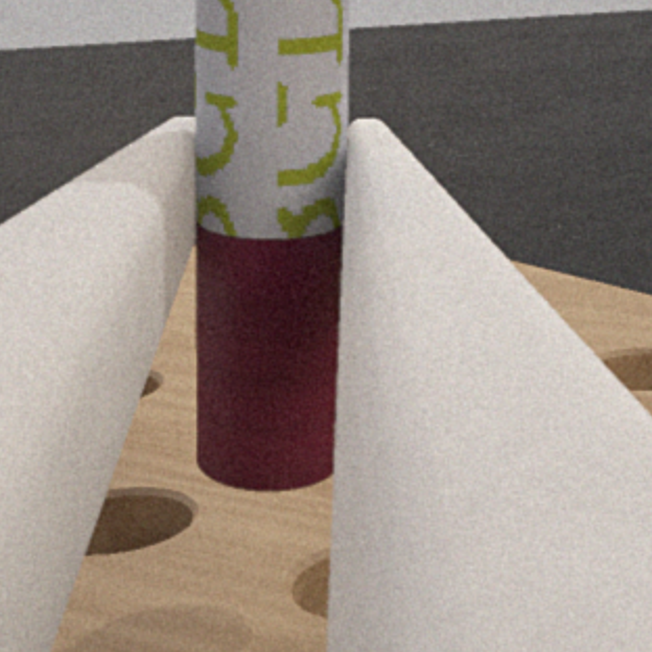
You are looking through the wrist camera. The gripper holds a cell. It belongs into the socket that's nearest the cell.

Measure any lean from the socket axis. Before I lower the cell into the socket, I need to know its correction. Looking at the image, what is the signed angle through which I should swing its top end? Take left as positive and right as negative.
5°
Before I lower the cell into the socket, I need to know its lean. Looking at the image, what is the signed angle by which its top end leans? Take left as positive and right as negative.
-5°
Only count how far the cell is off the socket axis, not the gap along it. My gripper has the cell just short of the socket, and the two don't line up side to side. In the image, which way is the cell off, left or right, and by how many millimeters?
Left, 9.3 mm
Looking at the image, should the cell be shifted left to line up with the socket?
No
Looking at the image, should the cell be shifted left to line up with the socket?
No
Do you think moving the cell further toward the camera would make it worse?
No
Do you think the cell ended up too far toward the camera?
No
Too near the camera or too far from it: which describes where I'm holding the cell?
Too far from it.
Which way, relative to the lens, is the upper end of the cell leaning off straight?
Toward the lens
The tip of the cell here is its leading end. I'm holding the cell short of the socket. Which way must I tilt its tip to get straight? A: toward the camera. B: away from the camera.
A
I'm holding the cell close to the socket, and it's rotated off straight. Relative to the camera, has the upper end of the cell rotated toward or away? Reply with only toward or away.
toward
